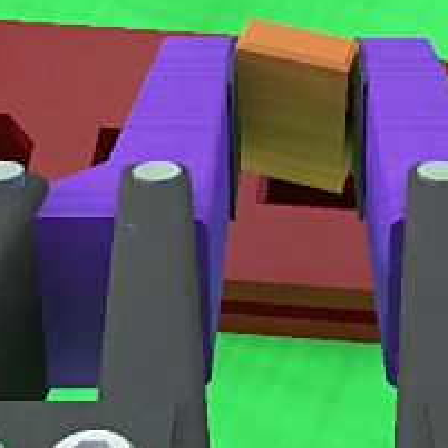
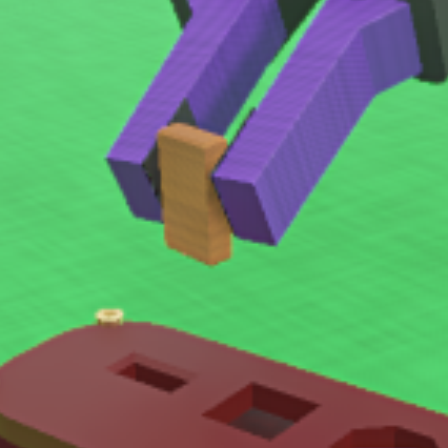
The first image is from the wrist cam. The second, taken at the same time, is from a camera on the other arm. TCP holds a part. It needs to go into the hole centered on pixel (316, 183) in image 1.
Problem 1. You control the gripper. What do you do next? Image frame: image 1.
Swing the part's upper end 2° toward the viewer, pivoting on its tip. Roll it 12° anticlockwise, as seen from its upper end. Shift the part 3 mm to the right and 14 mm away from the viewer. Then guide it straight in.

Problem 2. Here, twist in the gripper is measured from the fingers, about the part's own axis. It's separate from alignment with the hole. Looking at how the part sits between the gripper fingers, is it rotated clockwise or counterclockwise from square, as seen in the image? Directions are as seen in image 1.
Clockwise
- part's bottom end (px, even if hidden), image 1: (295, 169)
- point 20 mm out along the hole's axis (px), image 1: (318, 105)
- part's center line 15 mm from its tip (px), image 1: (296, 98)
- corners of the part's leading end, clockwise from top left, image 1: (255, 147), (345, 168), (337, 191), (246, 170)
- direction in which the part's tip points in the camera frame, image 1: [-0.01, 0.68, 0.73]
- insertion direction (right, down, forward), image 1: [0.00, 0.65, 0.76]
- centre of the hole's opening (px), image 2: (151, 372)
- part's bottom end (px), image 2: (198, 254)
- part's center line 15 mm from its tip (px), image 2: (194, 186)
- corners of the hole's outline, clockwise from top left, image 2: (112, 368), (134, 356), (191, 375), (169, 388)
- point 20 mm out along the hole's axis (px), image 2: (146, 286)
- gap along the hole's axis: 22 mm
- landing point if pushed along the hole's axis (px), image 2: (201, 349)
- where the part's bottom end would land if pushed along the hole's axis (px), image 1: (295, 255)
